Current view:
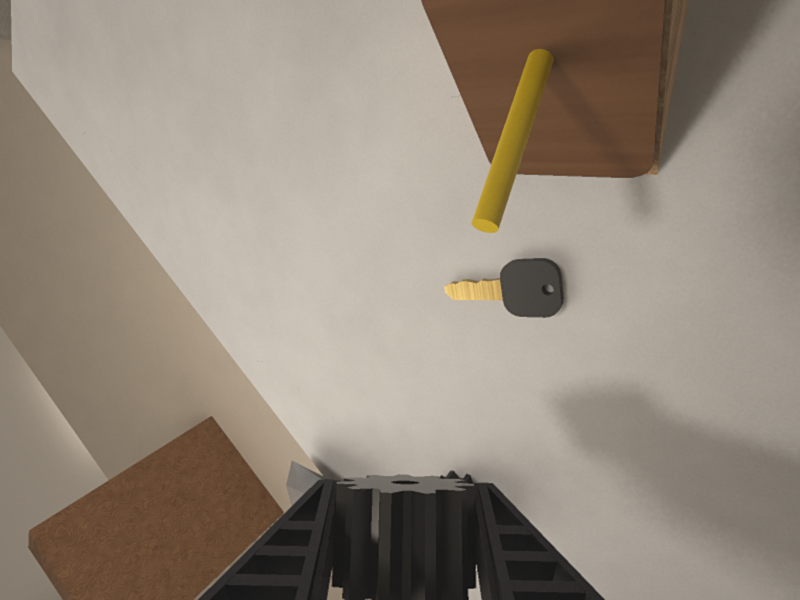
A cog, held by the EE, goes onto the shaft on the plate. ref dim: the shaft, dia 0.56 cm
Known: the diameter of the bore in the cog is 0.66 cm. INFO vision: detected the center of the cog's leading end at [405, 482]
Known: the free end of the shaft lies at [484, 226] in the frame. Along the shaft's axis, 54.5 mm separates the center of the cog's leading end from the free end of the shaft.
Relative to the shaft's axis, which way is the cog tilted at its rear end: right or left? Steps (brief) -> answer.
Leading end at [405, 482]
20 mm back along its center line: [403, 579]
If it were straight, that would be at [375, 573]
The difference has a component of 29.4 px right
At about 4.59 px/mm, that's 29.4 / 4.59 = 6.4 mm
Its rear end leans asin(6.4 / 20) = 19° that way, so its leading end points left
Answer: Right
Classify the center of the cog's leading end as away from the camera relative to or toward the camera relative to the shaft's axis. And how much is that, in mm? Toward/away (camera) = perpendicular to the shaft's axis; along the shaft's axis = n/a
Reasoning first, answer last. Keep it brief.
Leading end at [405, 482], shaft at [484, 226]
Gap along the axis ≈ 54.5 mm
Pushed straight on, it lands at [474, 271]
Its miss has a component of 45.7 px away from the camera
Scale that way ≈ 1.66 px/mm
Offset = 45.7 / 1.66 = 27.5 mm
Answer: Away, 27.5 mm
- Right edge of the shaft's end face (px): [498, 230]
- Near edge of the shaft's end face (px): [486, 220]
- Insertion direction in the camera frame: [0.34, -0.91, 0.23]
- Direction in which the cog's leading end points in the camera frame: [0.02, -0.96, 0.26]
